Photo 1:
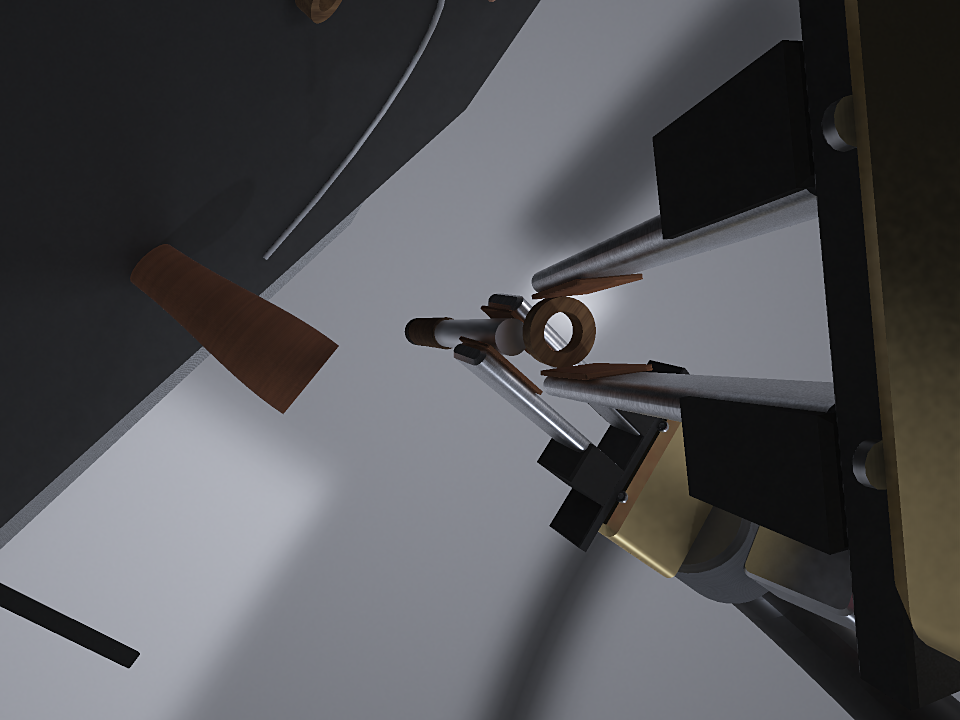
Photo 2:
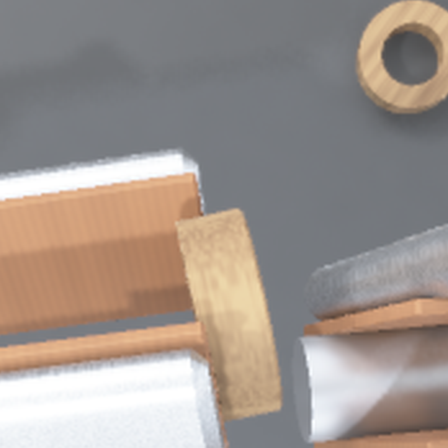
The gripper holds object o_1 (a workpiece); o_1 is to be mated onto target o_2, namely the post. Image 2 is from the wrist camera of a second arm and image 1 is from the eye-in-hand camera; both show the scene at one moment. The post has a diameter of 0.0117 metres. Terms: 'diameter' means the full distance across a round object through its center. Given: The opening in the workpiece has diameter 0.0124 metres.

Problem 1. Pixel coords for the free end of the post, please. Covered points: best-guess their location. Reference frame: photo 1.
(512, 337)
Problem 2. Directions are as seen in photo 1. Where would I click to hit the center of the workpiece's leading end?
(554, 331)
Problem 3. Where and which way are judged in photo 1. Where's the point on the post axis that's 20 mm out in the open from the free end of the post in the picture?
(545, 339)
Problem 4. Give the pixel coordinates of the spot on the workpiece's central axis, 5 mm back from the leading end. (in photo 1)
(561, 332)
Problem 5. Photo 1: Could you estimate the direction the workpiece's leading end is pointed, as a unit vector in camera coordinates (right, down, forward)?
[-0.26, -0.13, 0.96]
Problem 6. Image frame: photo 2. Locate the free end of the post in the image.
(302, 390)
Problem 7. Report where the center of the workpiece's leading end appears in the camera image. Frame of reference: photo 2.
(260, 309)
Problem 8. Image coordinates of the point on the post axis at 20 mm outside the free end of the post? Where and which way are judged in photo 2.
(121, 406)
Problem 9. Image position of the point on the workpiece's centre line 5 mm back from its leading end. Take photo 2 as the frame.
(213, 319)
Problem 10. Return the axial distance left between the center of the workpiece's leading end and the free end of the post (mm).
5 mm
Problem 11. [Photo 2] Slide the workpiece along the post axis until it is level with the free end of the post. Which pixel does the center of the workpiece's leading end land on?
(308, 305)
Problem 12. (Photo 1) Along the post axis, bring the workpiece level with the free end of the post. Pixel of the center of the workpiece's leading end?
(546, 330)
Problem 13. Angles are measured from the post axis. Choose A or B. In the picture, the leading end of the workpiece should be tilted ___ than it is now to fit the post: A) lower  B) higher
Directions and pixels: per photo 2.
A
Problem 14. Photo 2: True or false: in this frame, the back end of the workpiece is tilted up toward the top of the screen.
False
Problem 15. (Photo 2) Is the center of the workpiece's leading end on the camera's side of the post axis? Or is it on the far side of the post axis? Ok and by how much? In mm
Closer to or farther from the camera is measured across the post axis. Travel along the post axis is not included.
camera's side, 8 mm
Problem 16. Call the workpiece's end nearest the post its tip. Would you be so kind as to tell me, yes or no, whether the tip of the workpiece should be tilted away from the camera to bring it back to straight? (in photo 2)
Yes
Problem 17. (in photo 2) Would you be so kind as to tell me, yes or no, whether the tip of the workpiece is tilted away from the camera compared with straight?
No
